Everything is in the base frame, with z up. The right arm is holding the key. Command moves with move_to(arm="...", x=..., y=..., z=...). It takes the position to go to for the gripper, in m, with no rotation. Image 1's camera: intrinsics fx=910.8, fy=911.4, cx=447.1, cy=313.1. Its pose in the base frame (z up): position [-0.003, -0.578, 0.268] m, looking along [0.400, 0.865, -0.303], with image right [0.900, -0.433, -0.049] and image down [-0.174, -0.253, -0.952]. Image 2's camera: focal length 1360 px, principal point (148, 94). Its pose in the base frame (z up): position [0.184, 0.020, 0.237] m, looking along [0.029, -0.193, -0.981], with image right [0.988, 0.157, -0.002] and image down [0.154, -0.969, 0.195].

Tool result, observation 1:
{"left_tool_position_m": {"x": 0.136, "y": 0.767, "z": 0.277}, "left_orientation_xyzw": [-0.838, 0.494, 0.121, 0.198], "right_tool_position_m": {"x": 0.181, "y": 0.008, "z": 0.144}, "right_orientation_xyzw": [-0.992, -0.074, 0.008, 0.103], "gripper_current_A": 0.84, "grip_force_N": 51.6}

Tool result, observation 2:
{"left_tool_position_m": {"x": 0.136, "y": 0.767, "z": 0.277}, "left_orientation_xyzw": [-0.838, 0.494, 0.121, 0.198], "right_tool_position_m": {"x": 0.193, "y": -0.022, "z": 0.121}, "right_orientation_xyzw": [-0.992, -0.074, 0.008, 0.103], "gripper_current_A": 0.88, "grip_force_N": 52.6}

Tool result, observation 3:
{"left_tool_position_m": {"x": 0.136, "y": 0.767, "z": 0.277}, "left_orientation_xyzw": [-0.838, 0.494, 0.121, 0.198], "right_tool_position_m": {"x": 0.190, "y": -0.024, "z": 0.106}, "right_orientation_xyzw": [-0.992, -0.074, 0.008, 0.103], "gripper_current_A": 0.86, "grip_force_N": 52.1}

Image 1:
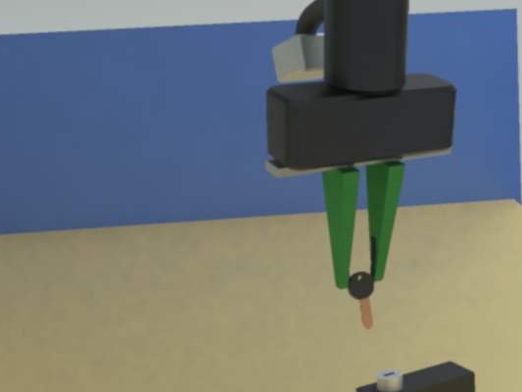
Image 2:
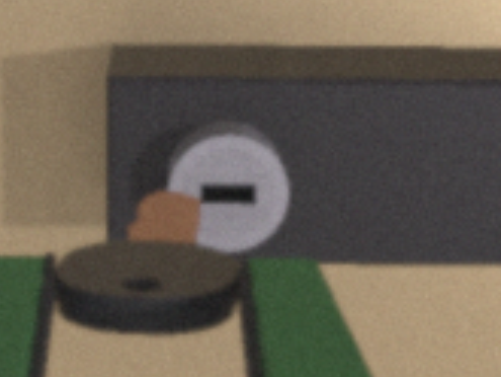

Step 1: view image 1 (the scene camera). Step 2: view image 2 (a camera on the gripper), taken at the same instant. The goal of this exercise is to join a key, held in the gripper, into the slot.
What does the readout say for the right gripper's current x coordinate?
0.190 m

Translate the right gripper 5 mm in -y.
move_to(arm="right", x=0.190, y=-0.029, z=0.106)
